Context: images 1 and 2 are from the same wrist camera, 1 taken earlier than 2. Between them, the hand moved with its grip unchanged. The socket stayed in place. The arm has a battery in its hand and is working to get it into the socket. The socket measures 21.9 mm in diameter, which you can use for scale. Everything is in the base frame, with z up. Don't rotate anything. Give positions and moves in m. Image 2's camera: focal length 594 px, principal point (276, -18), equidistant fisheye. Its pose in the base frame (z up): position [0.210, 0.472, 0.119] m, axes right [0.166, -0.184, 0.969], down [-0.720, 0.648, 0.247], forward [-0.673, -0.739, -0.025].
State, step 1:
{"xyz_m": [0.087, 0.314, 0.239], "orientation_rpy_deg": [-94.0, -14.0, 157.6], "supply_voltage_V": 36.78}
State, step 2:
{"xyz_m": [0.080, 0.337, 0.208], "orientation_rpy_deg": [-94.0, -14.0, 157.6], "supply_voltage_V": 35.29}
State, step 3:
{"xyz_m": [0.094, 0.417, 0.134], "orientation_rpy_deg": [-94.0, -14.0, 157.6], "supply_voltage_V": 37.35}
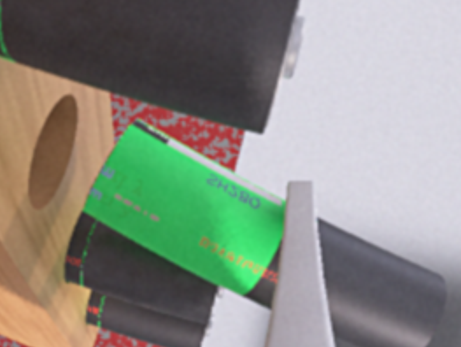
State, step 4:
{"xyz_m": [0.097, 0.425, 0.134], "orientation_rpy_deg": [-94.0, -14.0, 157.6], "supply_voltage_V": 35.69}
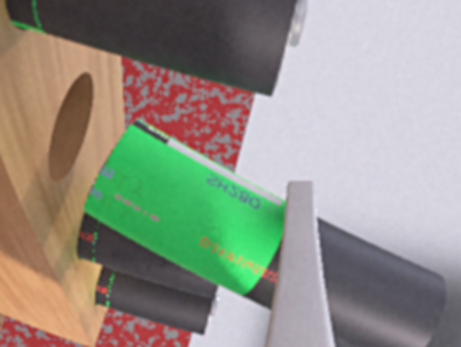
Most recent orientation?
[-94.0, -14.0, 157.6]
